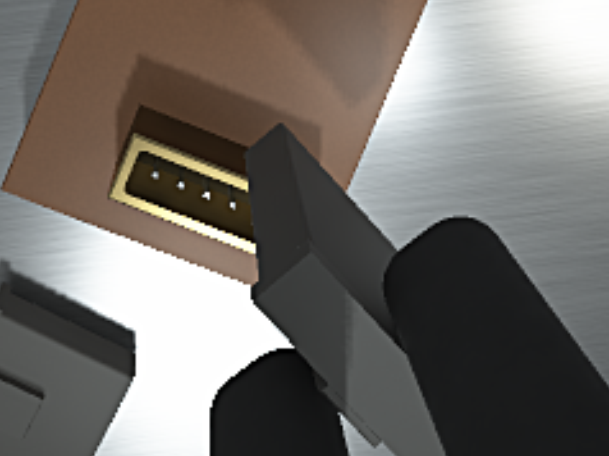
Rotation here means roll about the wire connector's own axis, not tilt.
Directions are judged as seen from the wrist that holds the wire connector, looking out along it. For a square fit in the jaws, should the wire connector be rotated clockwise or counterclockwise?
clockwise
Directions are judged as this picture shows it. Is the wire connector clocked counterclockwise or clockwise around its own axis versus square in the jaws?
counterclockwise
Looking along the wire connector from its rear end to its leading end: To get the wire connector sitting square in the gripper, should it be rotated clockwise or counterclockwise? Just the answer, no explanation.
clockwise
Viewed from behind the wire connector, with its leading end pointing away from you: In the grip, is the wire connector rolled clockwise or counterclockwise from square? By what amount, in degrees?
counterclockwise, 4.1°
